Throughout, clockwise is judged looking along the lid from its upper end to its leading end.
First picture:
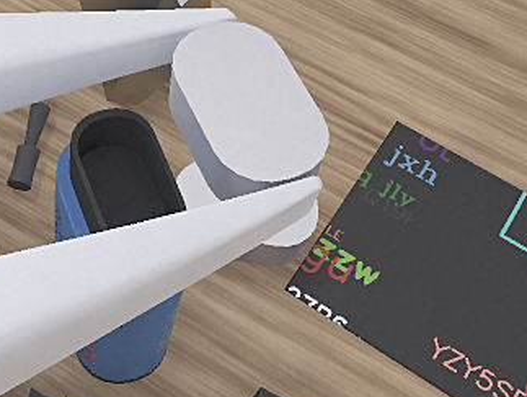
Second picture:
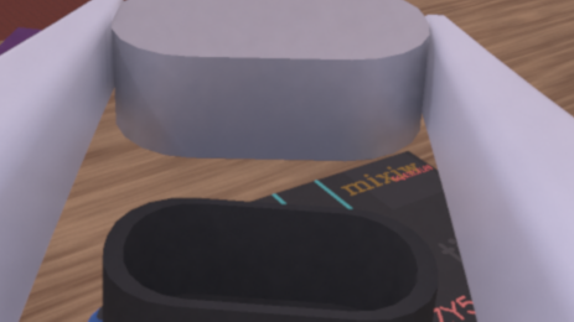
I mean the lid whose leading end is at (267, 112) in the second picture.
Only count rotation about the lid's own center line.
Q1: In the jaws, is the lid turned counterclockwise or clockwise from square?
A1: counterclockwise
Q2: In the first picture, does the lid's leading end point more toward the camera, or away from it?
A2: away
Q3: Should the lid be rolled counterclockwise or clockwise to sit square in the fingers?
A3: clockwise
